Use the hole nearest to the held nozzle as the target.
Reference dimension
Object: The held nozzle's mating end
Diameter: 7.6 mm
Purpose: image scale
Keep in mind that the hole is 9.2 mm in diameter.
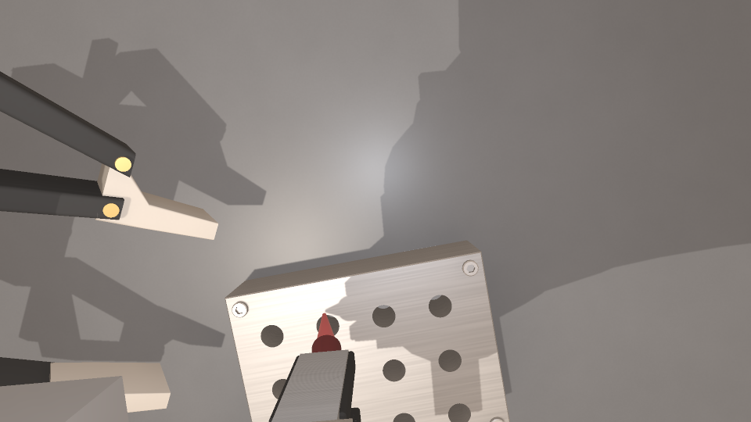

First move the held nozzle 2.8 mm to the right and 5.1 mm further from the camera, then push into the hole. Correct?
Not yet. Tilt the held nozzle's tail end 9.7° to the left and 4.3° nearer to the camera, pivoting on its tip. Then make that move, and guide it straight in.
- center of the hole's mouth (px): (327, 326)
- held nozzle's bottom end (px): (324, 314)
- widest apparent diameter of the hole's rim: 23 px
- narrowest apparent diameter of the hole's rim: 22 px
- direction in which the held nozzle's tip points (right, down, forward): [-0.12, -0.21, 0.97]
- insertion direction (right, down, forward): [0.01, -0.09, 1.00]
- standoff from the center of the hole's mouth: 3.3 mm
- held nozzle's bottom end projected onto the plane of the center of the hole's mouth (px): (325, 312)
